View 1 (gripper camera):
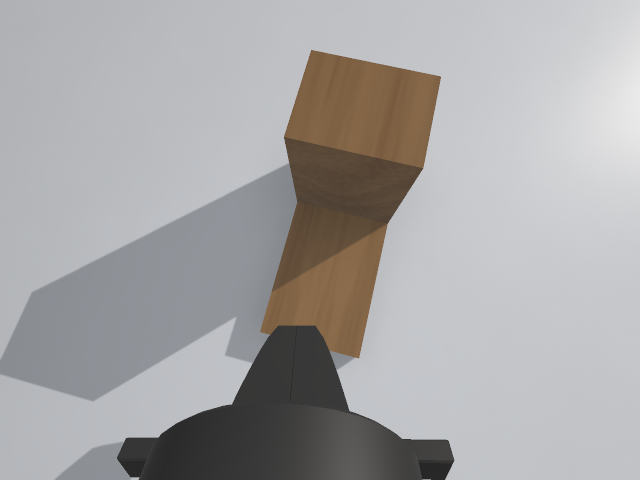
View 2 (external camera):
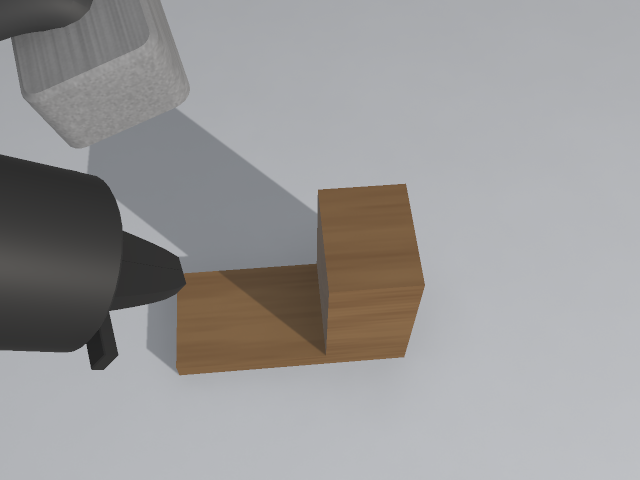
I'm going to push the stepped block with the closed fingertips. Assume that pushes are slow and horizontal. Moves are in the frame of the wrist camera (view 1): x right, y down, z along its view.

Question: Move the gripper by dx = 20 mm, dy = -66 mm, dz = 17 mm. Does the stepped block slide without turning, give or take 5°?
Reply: Yes
